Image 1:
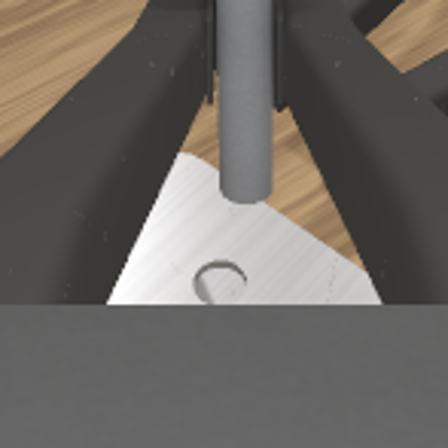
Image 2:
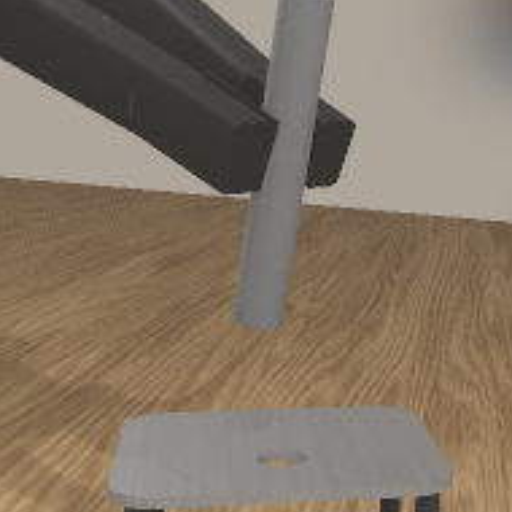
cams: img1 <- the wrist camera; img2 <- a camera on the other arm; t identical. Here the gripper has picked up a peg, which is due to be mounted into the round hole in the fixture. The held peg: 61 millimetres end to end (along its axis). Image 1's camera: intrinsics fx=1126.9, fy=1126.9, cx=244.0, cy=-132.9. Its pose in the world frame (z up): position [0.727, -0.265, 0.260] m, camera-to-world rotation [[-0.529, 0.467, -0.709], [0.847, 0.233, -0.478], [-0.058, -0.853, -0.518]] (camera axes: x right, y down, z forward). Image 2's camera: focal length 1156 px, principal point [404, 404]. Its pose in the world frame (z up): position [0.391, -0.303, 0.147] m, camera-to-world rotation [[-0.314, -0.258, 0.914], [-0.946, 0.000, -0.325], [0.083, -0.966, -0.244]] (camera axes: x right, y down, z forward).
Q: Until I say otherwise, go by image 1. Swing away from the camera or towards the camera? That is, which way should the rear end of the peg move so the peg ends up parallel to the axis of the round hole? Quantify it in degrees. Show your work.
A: If it were straight, the peg would be seen about 40° from end-on
It's seen about 53° from end-on
Its rear end leans 53 - 40 = 13° away from the camera, so its tip points towards the camera
Answer: 13° towards

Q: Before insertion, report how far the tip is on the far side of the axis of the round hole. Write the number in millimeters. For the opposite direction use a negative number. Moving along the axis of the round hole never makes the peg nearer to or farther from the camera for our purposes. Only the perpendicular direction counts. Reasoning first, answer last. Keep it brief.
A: Image 1: tip at [246, 187], round hole at [220, 283]
Image 2: tip at [257, 321], round hole at [282, 458]
Let g be the gap along the axis, d the offset away from image 1's camera, and s the offset to the right in image 1
s ≈ 5.1 mm
In image 1 it looks 16.1 mm out along the axis: 0.58 g + 0.81 d - 0.02 s = 16.1
In image 2 it looks 26.8 mm out along the axis: 0.95 g - 0.21 d - 0.21 s = 26.8
Solving: g = 29.1 mm, d = -0.9 mm
Answer: -0.9

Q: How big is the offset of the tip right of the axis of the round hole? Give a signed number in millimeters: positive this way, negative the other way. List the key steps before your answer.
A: Tip at [246, 187], round hole at [220, 283]
Gap along the axis ≈ 29.0 mm
Pushed straight in, it lands at [246, 286]
Its miss has a component of 26.3 px right
Scale that way ≈ 5.12 px/mm
Offset = 26.3 / 5.12 = 5.1 mm
Answer: +5.1

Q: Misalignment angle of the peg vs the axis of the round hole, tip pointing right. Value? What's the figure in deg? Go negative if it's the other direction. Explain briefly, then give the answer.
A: Tip at [246, 187]
30 mm back along its center line: [244, 41]
If it were straight, that would be at [246, 66]
The difference has a component of 1.5 px left
At about 5.93 px/mm, that's 1.5 / 5.93 = 0.3 mm
Its rear end leans asin(0.3 / 30) = 1° that way, so its tip points right
Answer: +1
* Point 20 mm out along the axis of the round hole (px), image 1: [218, 216]
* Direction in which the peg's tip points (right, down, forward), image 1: [0.01, 0.93, 0.36]
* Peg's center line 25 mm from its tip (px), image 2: [276, 196]
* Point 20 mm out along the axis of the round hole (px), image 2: [280, 362]
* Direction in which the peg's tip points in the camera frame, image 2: [-0.19, 0.90, 0.38]
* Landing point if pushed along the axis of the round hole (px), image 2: [260, 463]

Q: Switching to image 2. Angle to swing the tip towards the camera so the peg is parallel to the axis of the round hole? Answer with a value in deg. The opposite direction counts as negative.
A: +9

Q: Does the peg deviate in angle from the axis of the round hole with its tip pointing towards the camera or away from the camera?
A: Away
